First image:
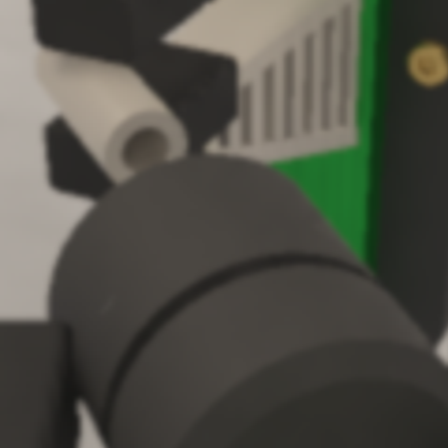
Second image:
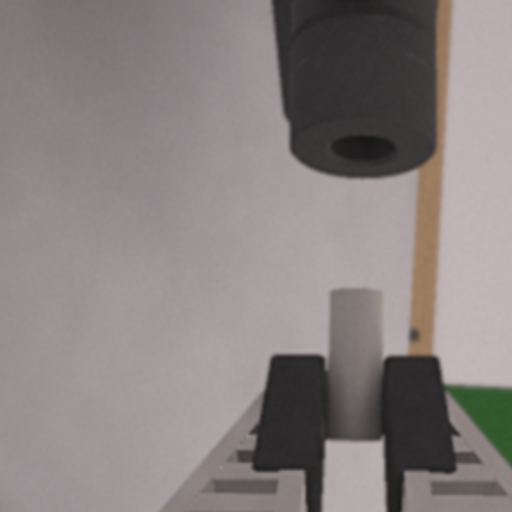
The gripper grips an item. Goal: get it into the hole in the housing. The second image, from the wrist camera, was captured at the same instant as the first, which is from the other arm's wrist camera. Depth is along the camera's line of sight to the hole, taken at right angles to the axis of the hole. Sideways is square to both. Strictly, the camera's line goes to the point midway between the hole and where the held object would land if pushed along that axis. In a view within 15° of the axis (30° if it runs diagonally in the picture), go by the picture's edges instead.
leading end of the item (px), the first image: (145, 150)
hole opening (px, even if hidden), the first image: (188, 282)
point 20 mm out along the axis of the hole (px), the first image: (105, 152)
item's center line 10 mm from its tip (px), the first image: (103, 101)
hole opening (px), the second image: (362, 151)
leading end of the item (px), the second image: (357, 292)
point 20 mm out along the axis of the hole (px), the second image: (360, 298)
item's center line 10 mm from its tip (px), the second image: (355, 372)
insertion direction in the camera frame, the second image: [0.01, -0.99, 0.13]
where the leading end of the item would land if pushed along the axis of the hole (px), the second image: (359, 140)
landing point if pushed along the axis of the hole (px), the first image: (234, 278)
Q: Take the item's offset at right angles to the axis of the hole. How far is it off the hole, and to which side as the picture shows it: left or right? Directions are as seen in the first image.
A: 2.7 mm to the right
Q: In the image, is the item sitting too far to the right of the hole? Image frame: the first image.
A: Yes
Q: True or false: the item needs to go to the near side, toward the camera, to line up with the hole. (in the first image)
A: True
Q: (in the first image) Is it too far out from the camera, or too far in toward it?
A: Too far out from the camera, 1.9 mm.
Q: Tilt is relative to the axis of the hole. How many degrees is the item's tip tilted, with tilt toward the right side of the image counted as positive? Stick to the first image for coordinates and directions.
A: 3°
